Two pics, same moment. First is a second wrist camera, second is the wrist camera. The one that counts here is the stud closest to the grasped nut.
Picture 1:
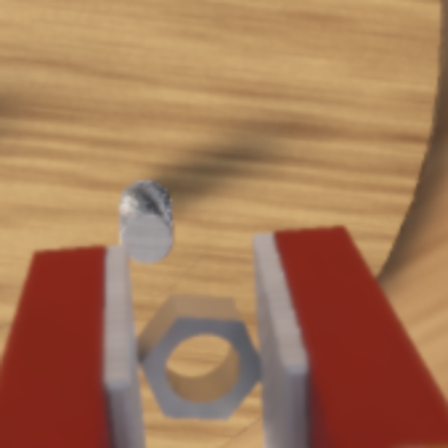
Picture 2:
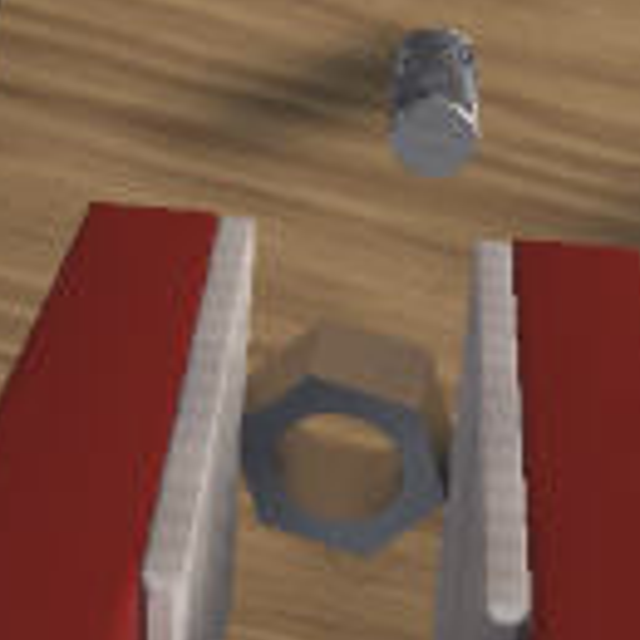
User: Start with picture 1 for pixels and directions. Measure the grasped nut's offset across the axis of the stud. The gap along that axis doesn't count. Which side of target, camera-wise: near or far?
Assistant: Near.

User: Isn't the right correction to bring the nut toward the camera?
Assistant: No

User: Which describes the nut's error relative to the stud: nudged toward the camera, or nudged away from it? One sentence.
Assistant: It's nudged toward the camera.

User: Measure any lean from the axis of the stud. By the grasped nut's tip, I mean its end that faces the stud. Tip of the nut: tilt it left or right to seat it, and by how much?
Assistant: Right by 6°

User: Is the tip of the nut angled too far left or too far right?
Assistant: Too far left

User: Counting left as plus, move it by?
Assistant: 3.8 mm

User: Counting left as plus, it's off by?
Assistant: -3.8 mm
